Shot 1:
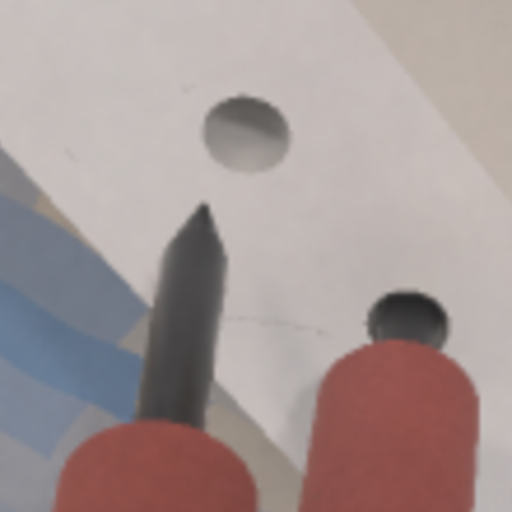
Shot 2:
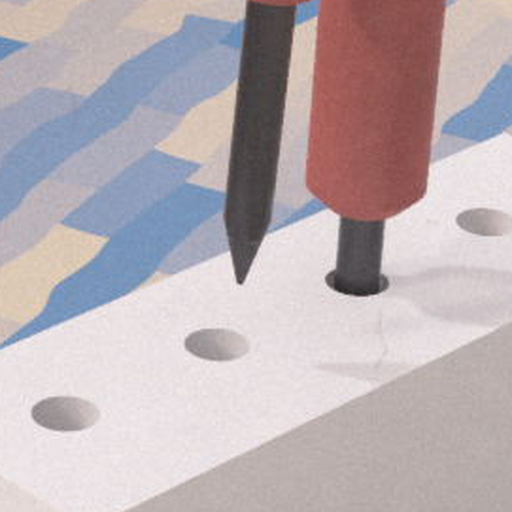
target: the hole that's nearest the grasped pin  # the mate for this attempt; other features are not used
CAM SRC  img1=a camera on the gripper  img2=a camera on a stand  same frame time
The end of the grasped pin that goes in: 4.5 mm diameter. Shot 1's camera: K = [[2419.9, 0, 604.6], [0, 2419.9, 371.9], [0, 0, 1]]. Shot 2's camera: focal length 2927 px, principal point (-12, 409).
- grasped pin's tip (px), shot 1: (203, 206)
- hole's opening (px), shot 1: (246, 135)
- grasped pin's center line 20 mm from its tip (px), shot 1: (176, 383)
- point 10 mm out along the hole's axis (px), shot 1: (228, 207)
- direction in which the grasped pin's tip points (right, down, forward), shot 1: [-0.04, -0.61, 0.79]
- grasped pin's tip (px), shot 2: (239, 283)
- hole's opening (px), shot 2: (217, 344)
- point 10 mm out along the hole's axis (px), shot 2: (222, 252)
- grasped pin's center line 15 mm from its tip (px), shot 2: (256, 135)
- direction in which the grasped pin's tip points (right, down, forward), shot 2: [-0.06, 0.88, 0.47]
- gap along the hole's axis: 7.7 mm
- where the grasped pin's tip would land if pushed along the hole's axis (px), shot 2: (235, 355)
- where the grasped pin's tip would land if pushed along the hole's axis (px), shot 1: (218, 150)

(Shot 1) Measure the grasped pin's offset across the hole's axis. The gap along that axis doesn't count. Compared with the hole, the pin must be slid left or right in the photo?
Right

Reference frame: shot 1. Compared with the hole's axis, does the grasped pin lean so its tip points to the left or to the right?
left

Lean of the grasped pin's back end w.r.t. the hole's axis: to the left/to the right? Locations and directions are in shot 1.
right

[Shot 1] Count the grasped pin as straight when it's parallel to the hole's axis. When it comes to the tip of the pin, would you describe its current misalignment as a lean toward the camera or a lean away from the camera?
Toward

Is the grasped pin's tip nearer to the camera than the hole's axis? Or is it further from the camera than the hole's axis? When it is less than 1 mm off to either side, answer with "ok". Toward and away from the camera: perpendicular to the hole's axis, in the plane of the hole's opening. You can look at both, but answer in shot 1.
further

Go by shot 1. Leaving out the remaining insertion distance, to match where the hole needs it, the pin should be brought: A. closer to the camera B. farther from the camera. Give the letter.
A

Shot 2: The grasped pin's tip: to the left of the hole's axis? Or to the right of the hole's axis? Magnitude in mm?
1.8 mm right

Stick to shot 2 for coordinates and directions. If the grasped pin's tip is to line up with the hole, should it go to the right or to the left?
left
